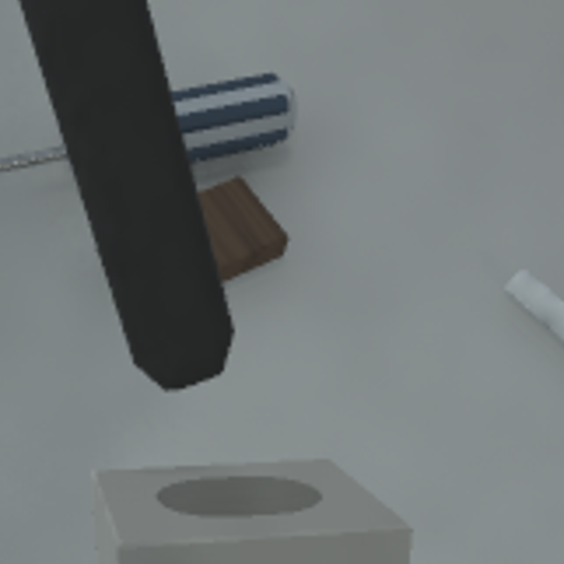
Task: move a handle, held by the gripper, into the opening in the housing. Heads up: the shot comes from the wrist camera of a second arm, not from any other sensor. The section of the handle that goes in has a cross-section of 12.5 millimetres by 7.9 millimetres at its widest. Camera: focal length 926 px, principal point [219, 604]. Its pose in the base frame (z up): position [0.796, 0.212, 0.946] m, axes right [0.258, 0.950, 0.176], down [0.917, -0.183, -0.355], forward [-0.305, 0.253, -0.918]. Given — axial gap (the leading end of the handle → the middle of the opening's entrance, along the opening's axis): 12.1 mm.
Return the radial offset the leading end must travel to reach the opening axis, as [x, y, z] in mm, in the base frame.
[5.6, 3.3, 5.3]
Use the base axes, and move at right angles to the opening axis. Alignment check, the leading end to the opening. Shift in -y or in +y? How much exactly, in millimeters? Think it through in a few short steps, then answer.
Move right ≈ 5.5 mm, along [0.27, 0.95, 0.17]
Move away from the camera ≈ -6.3 mm, along [-0.66, 0.31, -0.69]
y: 5.5 × 0.95 + -6.3 × 0.31 = 3.3 mm
Answer: +y, 3.3 mm
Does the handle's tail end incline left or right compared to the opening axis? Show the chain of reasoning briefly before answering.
Leading end at [193, 380]
30 mm back along its center line: [112, 101]
If it were straight, that would be at [193, 90]
The difference has a component of 80.5 px left
At about 9.59 px/mm, that's 80.5 / 9.59 = 8.4 mm
Its tail end leans asin(8.4 / 30) = 16° that way, so its leading end points right
Answer: Left
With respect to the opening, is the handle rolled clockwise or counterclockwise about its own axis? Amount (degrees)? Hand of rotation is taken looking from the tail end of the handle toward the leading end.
Counterclockwise, 8 deg
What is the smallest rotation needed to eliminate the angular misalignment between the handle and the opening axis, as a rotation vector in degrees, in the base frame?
[-11, 3, -11]
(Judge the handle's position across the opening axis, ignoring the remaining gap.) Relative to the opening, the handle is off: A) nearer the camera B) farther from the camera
B
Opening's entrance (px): [239, 495]
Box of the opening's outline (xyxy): [156, 476, 321, 517]
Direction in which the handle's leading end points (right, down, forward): [0.27, 0.86, 0.42]
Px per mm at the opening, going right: 8.5
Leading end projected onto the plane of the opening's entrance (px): [193, 479]
